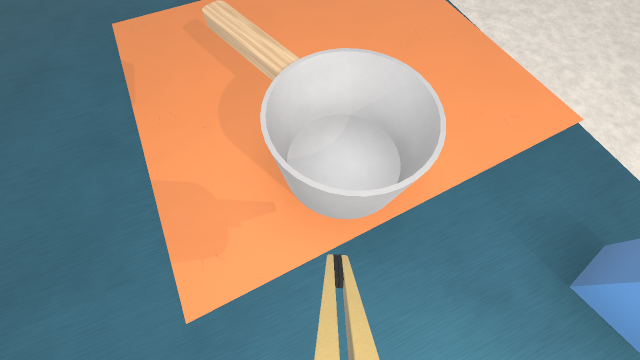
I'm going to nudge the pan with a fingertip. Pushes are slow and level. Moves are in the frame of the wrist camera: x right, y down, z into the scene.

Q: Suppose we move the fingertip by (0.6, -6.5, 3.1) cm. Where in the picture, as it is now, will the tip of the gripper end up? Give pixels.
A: (343, 145)

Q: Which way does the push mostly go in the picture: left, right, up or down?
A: up

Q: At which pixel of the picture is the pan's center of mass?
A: (340, 139)

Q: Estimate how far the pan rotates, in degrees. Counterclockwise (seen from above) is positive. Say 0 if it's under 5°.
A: 0
